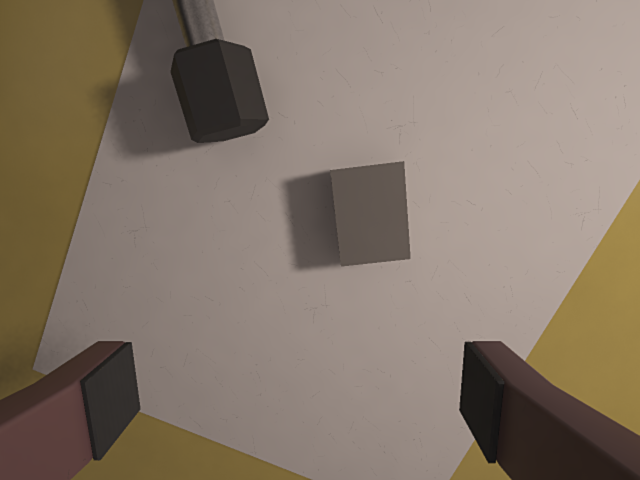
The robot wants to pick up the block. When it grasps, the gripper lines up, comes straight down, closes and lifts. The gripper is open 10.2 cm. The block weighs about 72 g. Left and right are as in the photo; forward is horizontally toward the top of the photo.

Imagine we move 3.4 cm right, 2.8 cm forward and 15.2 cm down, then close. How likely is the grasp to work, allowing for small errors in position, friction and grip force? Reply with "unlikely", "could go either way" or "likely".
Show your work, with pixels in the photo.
Open fingertips: [292, 220] and [431, 219]
Their height above the table: 0.5 cm
Way in: clear.
The fingers overlap it by 2.1 cm from their tips.
Width at the pads: 4.8 cm
Once gripped, the pads press on it head-on.
Weight: about 72 g
Center of mass: [369, 213], 0.6 cm horizontally from the middle of where it's gripped
The pads can hold that.
Answer: likely

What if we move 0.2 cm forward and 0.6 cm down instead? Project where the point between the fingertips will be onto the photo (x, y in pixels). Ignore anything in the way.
[298, 360]

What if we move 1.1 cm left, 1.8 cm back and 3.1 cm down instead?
[278, 369]

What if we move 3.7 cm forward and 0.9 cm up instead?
[292, 271]

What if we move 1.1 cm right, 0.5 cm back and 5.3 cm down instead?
[331, 319]
